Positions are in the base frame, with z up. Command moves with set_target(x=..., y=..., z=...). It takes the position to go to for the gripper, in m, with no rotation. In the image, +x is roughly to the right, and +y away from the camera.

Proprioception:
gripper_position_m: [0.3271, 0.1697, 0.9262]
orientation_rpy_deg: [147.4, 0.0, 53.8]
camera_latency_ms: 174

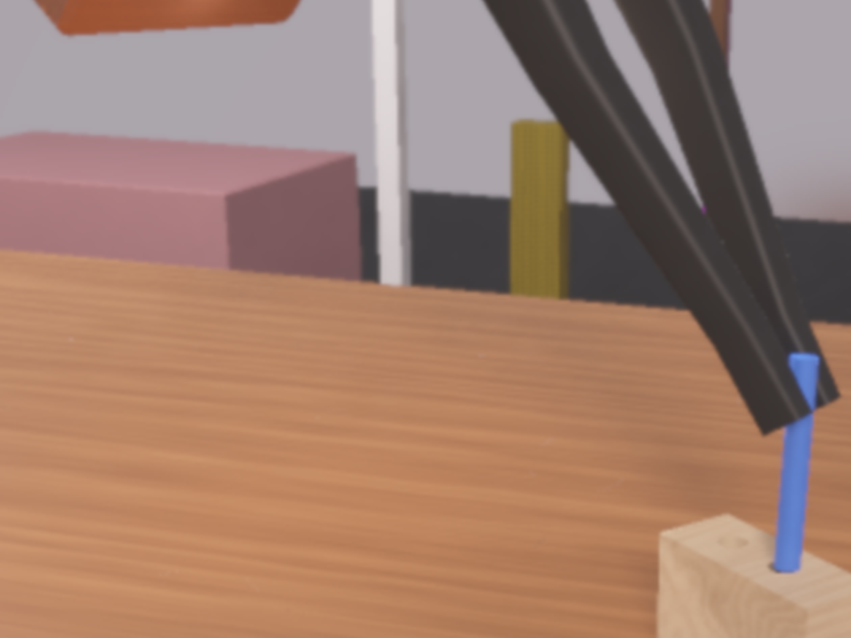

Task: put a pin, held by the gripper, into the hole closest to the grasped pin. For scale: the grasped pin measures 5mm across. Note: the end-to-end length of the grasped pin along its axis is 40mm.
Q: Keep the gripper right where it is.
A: set_target(x=0.3271, y=0.1697, z=0.9262)
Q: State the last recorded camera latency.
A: 174 ms
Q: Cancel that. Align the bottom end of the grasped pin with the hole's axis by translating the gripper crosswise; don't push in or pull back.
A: set_target(x=0.3265, y=0.1705, z=0.9262)
